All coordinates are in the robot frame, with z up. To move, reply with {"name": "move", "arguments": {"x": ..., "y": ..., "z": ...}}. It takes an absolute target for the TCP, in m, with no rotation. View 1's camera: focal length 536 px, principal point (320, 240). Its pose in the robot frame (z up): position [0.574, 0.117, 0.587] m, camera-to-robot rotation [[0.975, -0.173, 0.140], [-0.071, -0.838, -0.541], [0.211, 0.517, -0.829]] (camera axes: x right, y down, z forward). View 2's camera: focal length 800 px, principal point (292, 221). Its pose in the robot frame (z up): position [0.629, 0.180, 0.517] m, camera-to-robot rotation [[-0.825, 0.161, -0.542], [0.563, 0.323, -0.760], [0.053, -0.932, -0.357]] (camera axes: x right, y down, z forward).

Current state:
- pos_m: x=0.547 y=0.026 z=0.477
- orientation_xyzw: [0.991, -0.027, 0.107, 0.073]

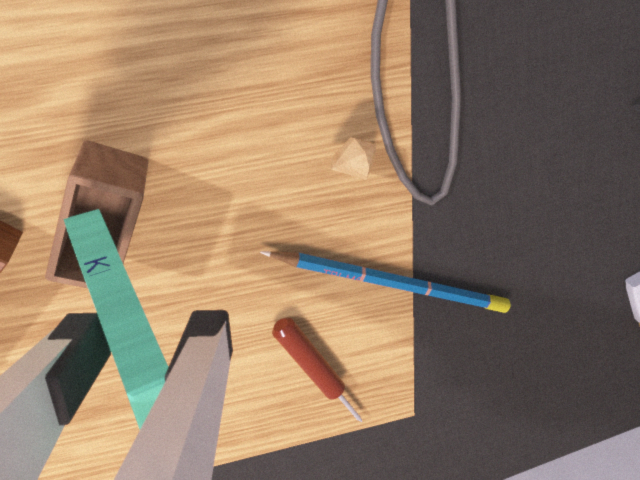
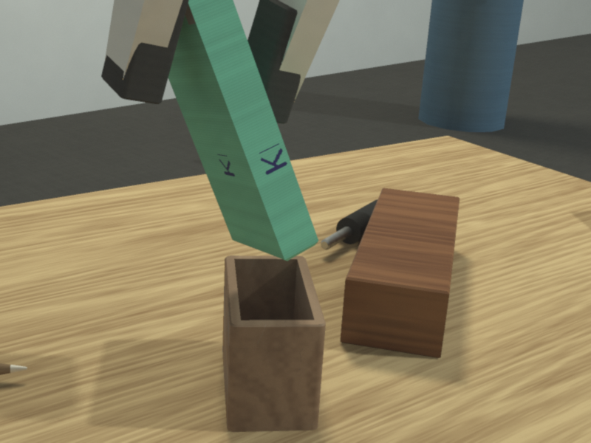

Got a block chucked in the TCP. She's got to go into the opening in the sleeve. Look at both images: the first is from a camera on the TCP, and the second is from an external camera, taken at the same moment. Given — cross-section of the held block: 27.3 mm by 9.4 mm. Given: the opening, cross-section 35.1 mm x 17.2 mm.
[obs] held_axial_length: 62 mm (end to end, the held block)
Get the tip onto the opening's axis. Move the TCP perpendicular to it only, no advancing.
{"name": "move", "arguments": {"x": 0.544, "y": 0.021, "z": 0.477}}
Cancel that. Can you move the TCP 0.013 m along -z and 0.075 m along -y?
{"name": "move", "arguments": {"x": 0.547, "y": -0.049, "z": 0.464}}
